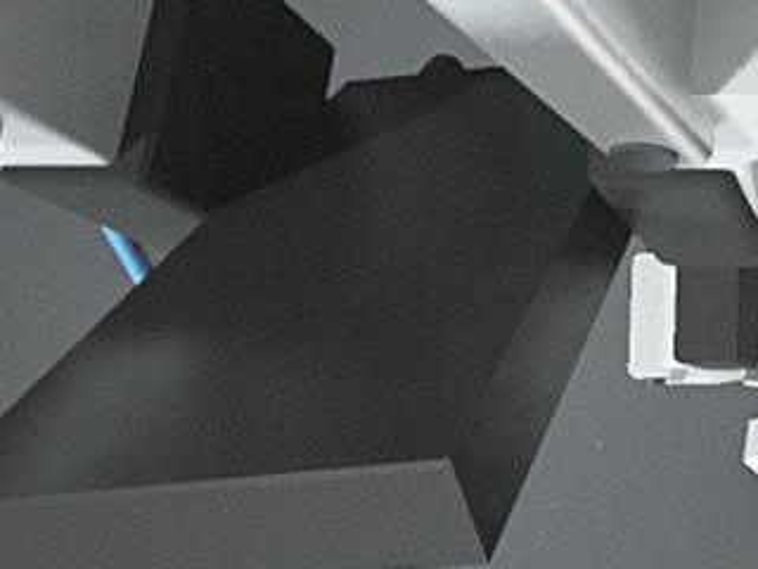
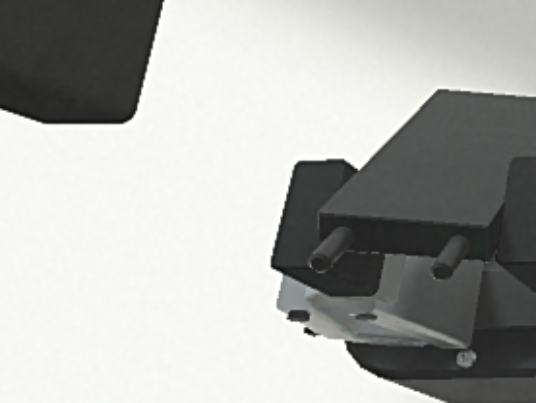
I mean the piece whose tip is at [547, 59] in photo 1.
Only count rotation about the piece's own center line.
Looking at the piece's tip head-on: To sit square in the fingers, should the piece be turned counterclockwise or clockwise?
counterclockwise
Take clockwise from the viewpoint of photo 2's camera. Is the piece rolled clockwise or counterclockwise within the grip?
clockwise
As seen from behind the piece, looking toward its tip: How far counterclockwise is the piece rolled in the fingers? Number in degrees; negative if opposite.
6.6
